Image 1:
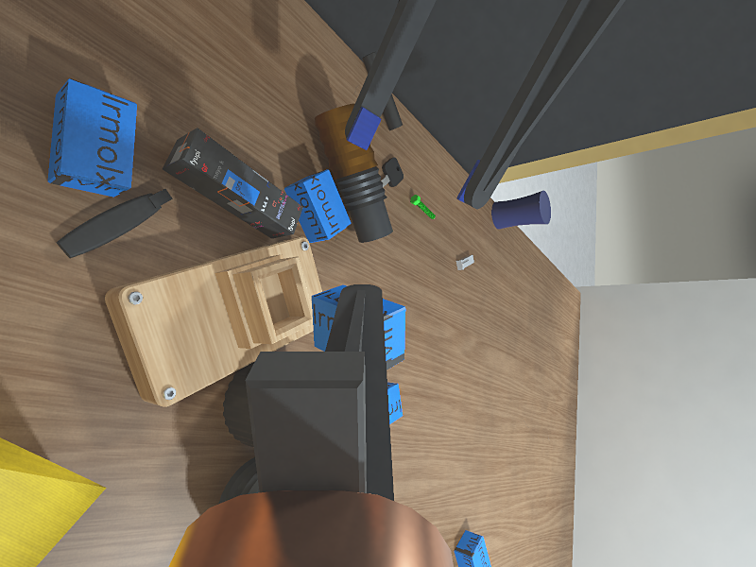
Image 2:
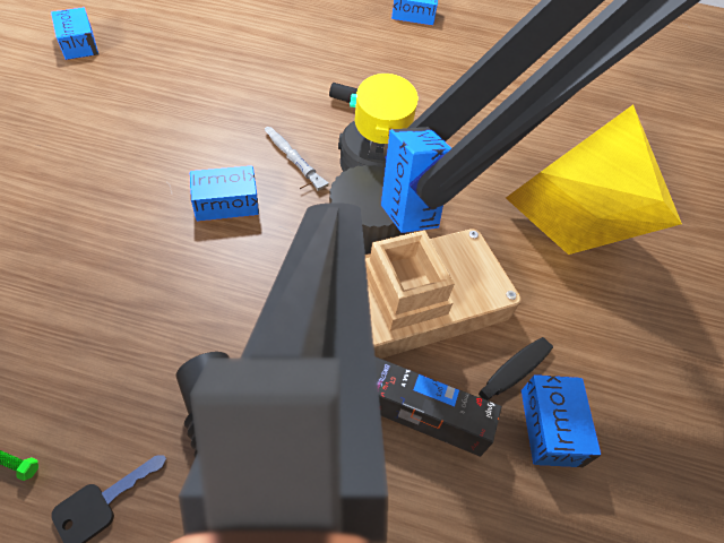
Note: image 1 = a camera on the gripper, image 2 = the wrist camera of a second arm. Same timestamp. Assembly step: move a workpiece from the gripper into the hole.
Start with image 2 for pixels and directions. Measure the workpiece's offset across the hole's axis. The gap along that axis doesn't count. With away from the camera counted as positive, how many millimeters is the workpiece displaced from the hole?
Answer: 6 mm
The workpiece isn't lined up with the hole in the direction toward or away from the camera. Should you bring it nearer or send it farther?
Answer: Nearer
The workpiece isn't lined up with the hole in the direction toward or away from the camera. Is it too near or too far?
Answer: Too far
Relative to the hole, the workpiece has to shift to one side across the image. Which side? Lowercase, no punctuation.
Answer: right
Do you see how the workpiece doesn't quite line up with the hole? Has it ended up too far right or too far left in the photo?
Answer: It's ended up too far left.
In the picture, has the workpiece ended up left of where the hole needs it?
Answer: Yes
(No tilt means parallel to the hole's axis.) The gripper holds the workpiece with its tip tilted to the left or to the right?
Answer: The tip is tilted to the right.
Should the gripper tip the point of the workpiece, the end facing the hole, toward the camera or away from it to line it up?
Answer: Away from it
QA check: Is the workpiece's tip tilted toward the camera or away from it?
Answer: The tip is tilted 16° toward the camera.
